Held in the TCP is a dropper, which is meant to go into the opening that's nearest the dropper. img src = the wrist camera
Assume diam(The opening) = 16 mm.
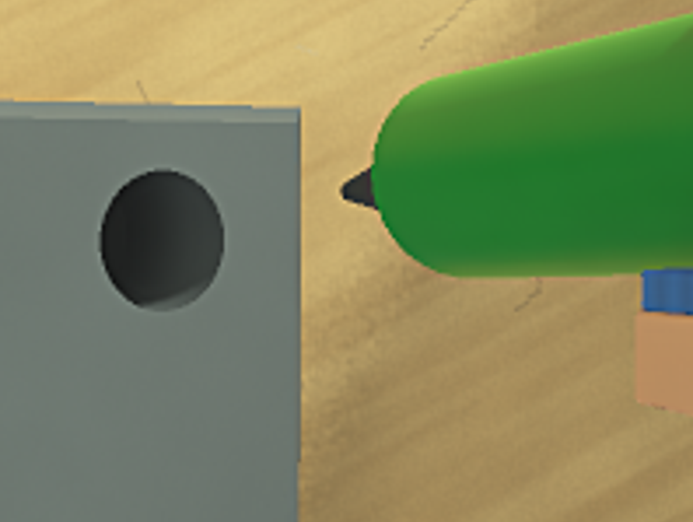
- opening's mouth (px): (162, 240)
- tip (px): (349, 191)
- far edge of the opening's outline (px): (224, 242)
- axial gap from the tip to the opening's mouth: 29.4 mm
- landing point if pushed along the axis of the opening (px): (193, 190)
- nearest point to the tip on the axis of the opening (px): (315, 249)

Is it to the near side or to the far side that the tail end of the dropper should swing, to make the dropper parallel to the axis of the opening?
far side

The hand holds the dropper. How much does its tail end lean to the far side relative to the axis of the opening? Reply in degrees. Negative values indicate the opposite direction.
-11.2

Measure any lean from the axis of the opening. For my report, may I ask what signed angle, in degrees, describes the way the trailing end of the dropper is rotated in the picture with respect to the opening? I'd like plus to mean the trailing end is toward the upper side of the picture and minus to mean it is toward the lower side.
+3.2°

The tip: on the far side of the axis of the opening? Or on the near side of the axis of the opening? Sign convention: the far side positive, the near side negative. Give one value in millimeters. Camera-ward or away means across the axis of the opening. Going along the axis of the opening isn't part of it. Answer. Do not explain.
+3.8

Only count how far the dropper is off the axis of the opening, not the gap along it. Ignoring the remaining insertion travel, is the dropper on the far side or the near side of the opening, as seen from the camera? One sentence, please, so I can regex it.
It is on the far side.
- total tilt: 11.6 degrees
